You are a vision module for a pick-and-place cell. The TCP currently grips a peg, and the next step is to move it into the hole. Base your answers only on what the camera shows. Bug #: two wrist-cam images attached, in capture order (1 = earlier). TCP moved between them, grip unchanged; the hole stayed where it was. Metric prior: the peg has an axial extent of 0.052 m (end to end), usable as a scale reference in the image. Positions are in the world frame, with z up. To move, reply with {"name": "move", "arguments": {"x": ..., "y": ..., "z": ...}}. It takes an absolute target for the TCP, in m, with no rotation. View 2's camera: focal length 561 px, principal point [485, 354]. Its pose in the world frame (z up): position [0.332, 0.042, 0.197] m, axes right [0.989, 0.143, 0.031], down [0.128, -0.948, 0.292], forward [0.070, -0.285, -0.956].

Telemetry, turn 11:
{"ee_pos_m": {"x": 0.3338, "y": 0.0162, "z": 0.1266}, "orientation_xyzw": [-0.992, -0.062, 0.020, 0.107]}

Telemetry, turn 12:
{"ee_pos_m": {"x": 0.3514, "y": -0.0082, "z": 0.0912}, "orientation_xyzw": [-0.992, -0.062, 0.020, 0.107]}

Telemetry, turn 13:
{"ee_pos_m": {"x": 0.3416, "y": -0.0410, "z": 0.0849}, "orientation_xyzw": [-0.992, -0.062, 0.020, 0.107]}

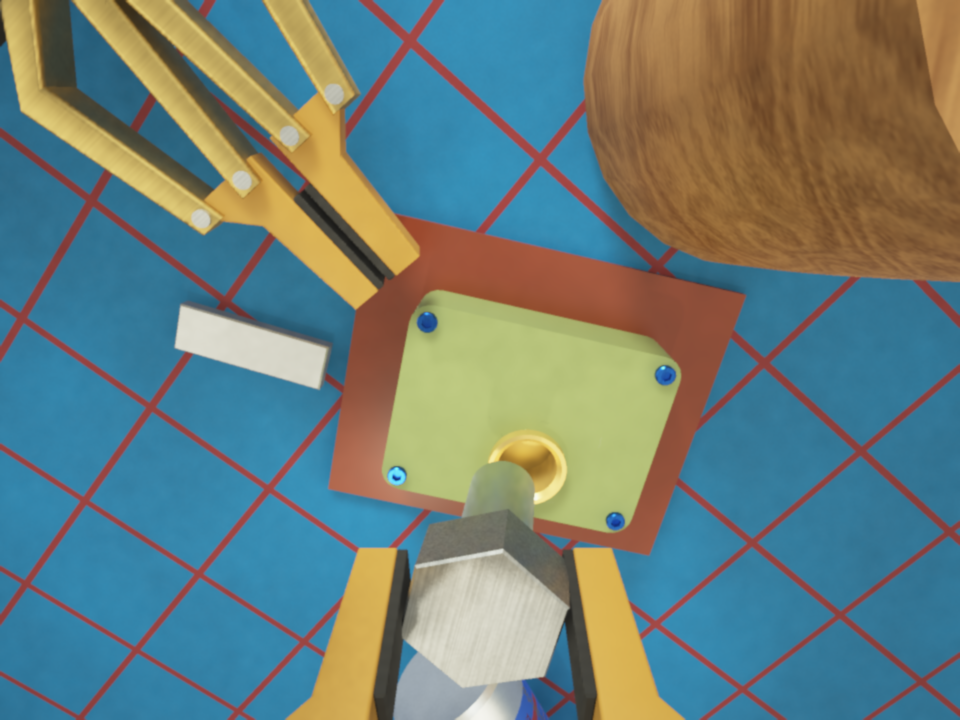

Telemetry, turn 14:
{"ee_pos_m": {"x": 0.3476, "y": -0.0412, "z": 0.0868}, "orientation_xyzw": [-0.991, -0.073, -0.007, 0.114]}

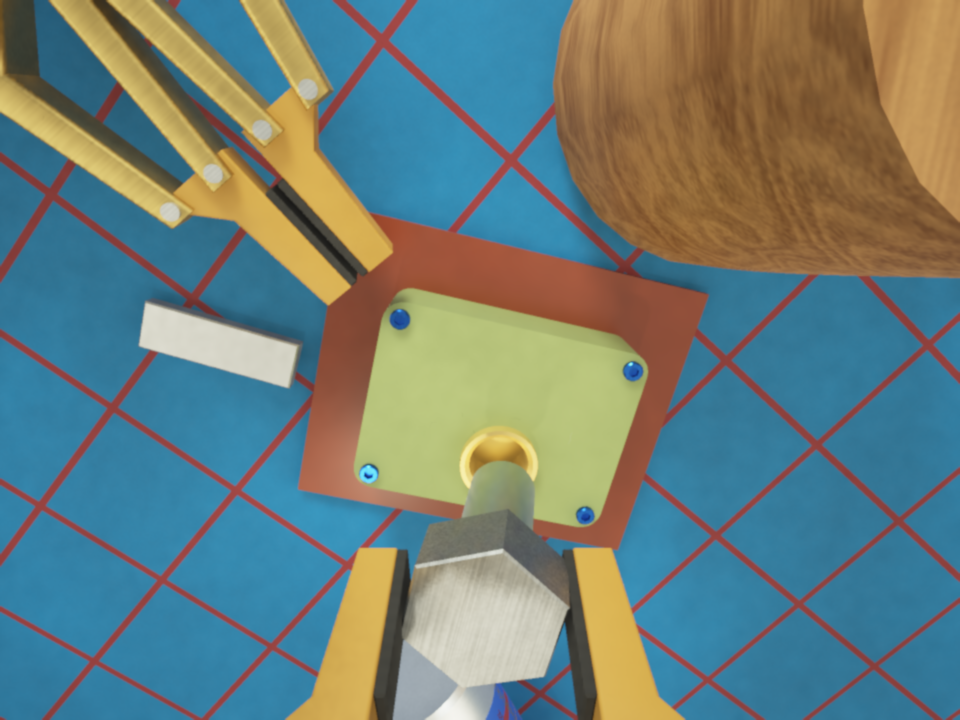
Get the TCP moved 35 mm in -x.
{"name": "move", "arguments": {"x": 0.3126, "y": -0.0412, "z": 0.0868}}

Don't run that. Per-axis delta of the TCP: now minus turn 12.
{"x": -0.0038, "y": -0.0330, "z": -0.0044}
